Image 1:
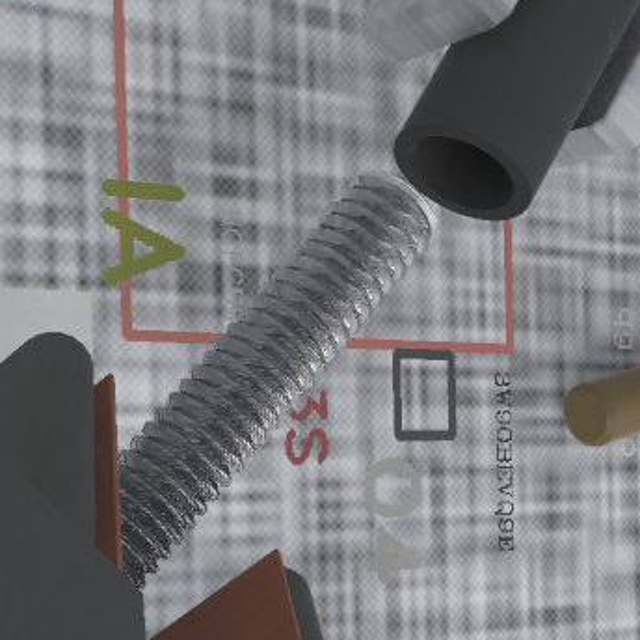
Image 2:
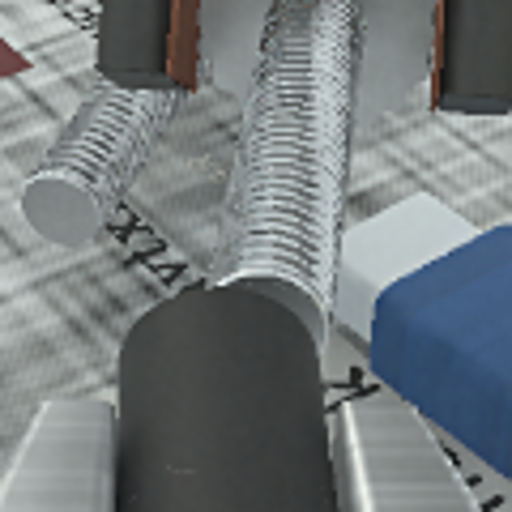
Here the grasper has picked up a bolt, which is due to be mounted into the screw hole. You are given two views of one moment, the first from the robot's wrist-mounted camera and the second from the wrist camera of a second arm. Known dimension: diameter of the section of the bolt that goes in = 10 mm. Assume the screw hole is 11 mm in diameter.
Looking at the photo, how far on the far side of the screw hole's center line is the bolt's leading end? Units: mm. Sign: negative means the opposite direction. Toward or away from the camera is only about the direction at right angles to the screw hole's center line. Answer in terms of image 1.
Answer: -1
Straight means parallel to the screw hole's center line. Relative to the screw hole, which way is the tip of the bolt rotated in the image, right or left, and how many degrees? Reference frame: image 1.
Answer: Right, 10 degrees
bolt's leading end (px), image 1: (397,205)
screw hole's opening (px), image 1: (461,173)
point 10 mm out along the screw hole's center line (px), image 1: (414,256)
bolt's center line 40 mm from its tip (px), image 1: (135,515)
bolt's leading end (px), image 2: (264,326)
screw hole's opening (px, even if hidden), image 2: (218,369)
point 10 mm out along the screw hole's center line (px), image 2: (213,285)
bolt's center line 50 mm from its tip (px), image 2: (313,39)
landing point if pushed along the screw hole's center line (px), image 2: (269,383)
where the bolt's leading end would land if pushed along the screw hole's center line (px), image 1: (428,151)
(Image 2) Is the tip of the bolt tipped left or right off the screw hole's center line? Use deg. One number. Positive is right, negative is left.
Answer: -8
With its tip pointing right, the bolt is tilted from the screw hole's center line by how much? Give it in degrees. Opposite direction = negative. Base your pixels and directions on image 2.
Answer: -8
